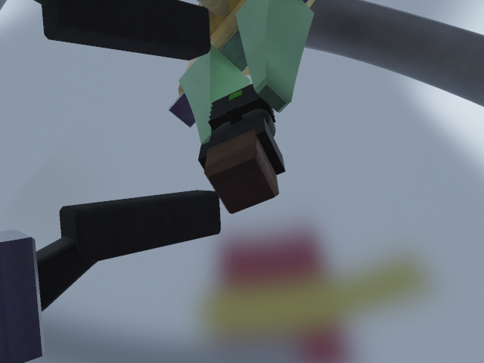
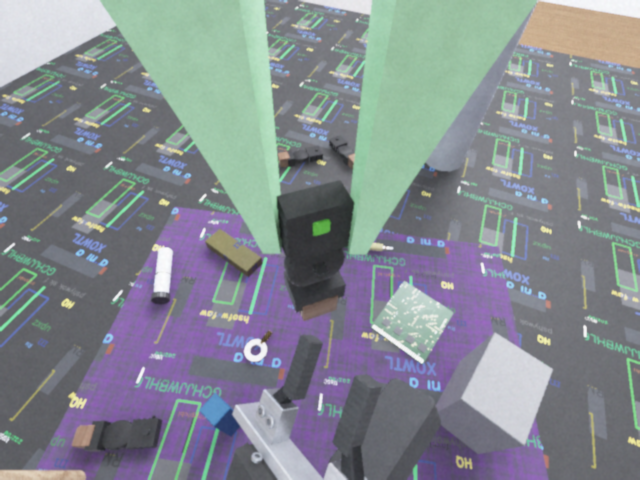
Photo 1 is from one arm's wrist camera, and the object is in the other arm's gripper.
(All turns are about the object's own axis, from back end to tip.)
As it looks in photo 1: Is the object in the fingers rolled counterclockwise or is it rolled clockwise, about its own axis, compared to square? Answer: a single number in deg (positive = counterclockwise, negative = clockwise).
-21

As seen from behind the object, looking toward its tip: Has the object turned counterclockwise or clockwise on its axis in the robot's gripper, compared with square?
Counterclockwise
